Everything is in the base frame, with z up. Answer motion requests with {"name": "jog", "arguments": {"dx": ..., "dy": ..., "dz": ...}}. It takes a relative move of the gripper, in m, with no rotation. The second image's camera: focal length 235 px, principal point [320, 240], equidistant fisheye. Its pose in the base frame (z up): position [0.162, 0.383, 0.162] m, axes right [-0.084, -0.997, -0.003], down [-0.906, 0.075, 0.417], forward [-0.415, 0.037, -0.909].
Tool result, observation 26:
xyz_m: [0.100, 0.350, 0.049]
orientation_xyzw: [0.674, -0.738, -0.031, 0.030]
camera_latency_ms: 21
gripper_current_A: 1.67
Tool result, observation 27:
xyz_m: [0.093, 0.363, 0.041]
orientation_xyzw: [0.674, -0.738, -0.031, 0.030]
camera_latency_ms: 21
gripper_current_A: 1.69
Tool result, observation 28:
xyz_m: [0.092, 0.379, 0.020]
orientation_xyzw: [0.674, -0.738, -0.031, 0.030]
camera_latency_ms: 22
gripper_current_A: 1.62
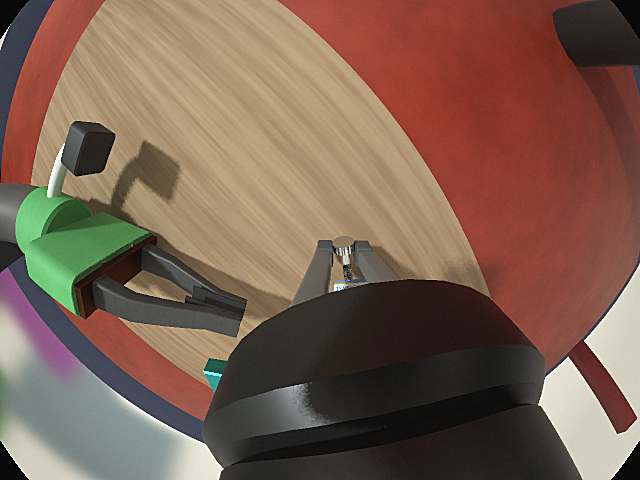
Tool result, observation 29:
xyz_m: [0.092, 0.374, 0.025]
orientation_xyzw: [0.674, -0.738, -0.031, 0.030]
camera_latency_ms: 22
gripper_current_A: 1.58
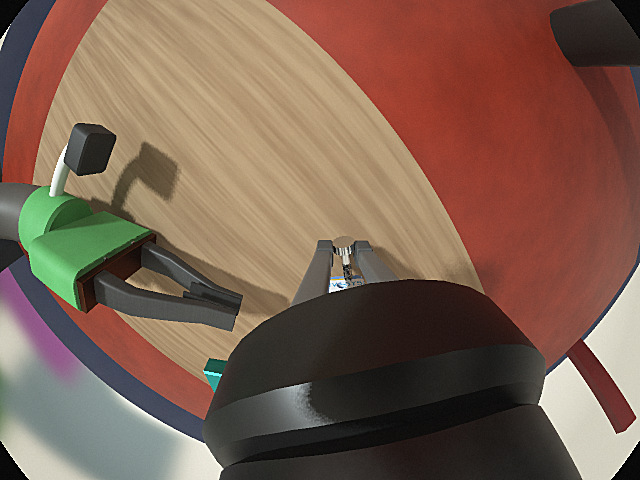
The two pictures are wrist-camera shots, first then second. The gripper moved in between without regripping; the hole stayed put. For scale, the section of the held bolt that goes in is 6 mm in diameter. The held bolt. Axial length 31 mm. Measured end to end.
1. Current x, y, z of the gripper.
[0.092, 0.374, 0.025]
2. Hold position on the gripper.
{"name": "jog", "arguments": {"dx": 0.000, "dy": 0.000, "dz": 0.000}}
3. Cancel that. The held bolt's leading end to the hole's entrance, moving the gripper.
{"name": "jog", "arguments": {"dx": -0.002, "dy": 0.005, "dz": 0.004}}
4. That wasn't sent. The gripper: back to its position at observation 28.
{"name": "jog", "arguments": {"dx": 0.000, "dy": 0.005, "dz": -0.005}}
